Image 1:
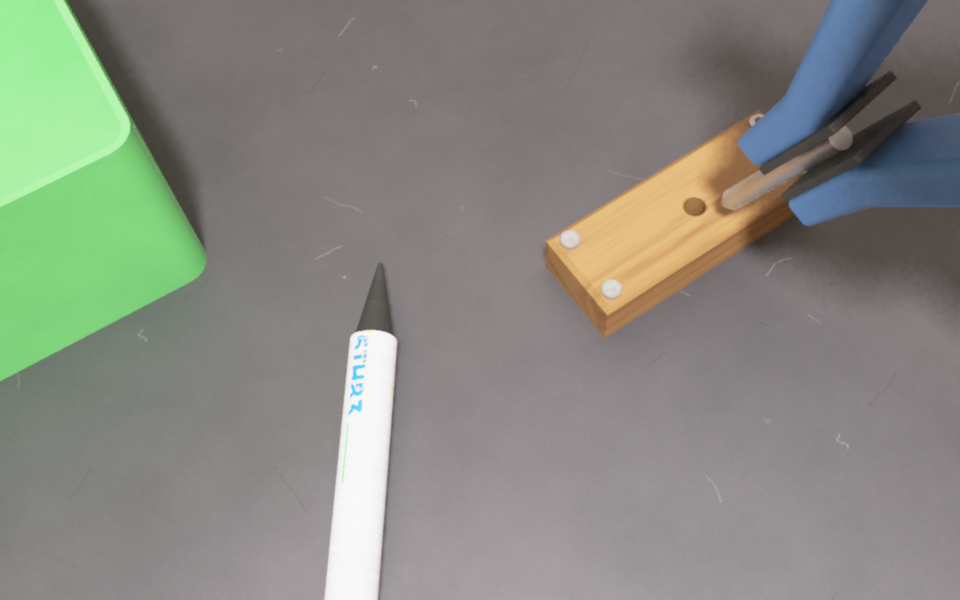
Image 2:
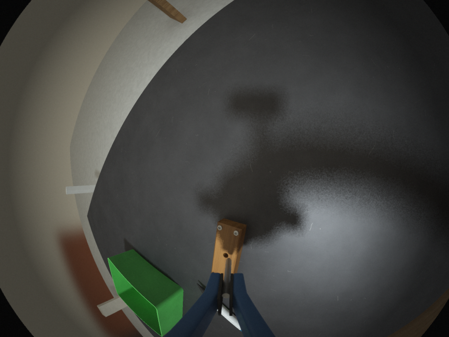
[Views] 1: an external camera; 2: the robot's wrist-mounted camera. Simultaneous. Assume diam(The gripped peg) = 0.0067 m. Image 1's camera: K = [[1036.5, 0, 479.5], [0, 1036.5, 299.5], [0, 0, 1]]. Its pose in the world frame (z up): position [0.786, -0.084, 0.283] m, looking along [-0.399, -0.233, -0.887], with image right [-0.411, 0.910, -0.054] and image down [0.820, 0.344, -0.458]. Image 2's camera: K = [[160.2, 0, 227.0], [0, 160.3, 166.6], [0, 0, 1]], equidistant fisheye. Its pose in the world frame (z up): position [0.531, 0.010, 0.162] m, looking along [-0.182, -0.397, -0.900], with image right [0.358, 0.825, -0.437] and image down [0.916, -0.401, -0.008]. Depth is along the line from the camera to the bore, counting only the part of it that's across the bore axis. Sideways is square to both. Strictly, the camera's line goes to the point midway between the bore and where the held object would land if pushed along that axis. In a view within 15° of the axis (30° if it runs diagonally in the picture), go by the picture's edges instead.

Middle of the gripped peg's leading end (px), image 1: (726, 202)
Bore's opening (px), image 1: (694, 205)
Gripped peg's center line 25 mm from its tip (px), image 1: (765, 180)
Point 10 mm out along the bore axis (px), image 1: (699, 188)
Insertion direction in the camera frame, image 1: [0.05, 0.46, 0.89]
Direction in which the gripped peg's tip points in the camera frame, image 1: [-0.21, 0.16, 0.96]
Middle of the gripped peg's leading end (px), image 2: (228, 258)
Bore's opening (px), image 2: (225, 255)
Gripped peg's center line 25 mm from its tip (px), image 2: (227, 270)
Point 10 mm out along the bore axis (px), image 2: (221, 259)
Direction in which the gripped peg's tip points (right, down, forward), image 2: [0.04, 0.00, 1.00]
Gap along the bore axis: 9.5 mm
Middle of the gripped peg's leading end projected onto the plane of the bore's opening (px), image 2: (232, 255)
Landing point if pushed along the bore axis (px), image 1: (721, 218)
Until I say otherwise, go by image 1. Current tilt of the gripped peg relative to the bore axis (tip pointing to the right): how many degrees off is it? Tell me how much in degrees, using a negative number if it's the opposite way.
-20
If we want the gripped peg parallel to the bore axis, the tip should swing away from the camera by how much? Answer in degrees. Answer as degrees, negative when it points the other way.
-12
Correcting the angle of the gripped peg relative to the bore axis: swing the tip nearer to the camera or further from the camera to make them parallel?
Nearer
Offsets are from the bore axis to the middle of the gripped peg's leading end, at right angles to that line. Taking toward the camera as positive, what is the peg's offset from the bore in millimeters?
2.4 mm
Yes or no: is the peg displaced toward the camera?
Yes
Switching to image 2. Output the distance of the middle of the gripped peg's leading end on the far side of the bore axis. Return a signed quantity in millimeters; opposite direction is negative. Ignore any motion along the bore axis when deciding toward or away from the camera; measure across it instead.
-7.3
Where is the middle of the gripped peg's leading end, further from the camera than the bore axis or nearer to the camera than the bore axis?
Nearer
